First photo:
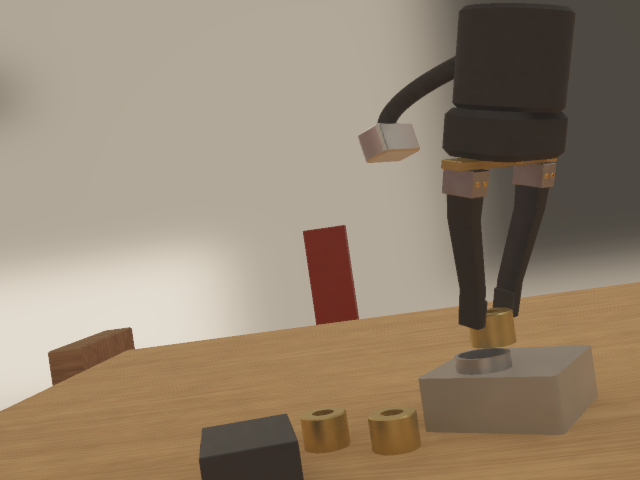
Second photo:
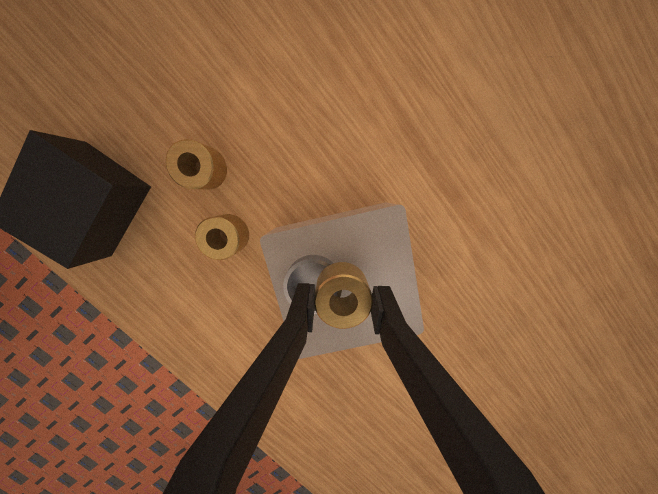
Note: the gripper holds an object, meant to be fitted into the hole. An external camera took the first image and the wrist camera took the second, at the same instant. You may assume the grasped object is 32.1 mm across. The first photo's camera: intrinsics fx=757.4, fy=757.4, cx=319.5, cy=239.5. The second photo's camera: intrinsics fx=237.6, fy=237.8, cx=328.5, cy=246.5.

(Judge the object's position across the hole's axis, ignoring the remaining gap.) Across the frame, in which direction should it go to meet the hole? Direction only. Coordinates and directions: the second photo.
left
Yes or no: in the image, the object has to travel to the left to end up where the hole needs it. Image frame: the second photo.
Yes
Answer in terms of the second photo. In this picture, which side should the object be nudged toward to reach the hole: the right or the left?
It should be nudged toward the left.
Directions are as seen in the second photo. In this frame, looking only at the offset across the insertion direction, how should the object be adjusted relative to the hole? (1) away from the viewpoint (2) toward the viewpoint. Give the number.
1
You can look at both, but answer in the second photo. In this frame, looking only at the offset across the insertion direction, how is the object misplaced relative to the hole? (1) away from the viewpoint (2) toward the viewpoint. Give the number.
2
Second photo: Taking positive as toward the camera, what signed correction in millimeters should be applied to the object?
-2.2 mm
